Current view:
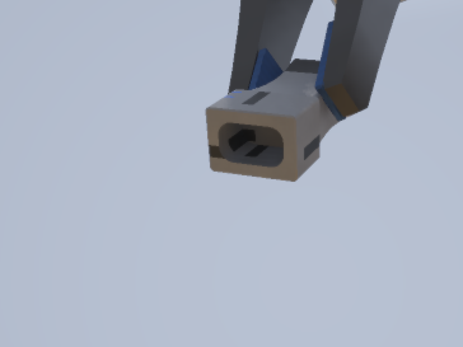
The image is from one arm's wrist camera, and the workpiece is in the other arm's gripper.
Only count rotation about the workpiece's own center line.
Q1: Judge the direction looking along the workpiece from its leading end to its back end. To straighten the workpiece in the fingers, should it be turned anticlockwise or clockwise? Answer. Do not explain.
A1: anticlockwise
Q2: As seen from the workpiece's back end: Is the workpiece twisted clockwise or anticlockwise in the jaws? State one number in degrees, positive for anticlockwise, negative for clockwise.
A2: 23
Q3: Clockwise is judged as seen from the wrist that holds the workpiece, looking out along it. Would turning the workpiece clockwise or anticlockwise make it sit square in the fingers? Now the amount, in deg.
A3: 23 degrees clockwise
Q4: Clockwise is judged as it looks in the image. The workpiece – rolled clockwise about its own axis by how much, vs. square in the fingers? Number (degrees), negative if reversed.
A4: 23
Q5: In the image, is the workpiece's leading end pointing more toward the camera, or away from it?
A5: toward
